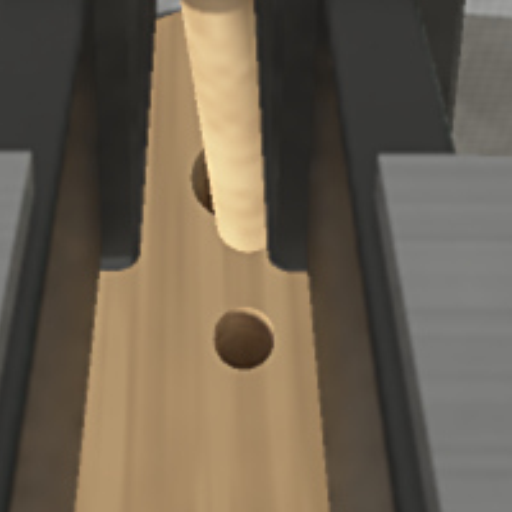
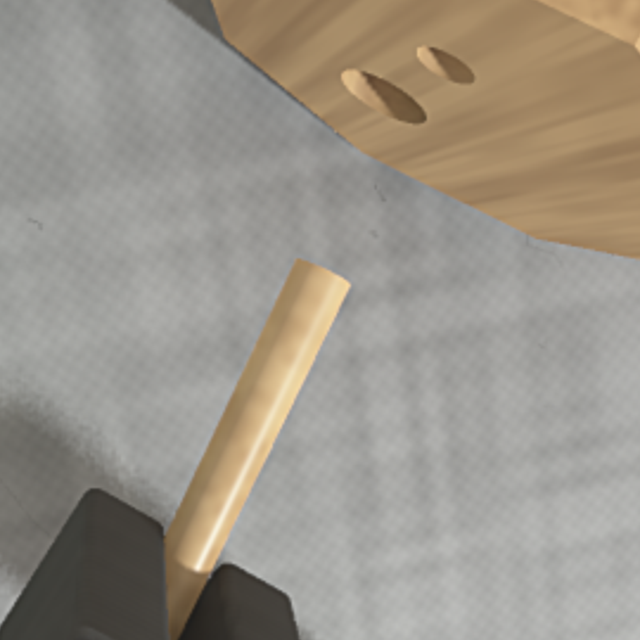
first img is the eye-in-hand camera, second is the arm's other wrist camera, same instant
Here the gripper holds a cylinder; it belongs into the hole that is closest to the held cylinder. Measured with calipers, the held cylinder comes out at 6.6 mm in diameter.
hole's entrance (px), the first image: (243, 337)
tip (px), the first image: (249, 220)
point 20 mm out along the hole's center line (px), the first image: (238, 243)
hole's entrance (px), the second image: (445, 65)
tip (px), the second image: (323, 271)
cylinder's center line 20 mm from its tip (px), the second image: (241, 441)
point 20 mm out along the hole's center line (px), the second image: (350, 244)
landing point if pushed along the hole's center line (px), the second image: (435, 60)
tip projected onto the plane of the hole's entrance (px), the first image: (254, 334)
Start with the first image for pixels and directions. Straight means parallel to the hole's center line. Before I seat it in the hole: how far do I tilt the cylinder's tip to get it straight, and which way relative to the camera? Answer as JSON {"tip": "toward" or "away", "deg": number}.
{"tip": "away", "deg": 1.9}
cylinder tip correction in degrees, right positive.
-3.0
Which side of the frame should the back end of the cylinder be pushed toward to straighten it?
Right
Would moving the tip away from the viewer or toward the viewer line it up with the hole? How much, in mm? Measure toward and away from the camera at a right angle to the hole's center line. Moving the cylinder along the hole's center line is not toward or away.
0.3 mm toward
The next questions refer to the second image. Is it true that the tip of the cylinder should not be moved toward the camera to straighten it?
Yes
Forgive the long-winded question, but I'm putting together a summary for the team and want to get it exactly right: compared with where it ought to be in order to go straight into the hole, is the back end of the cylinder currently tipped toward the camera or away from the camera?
Away
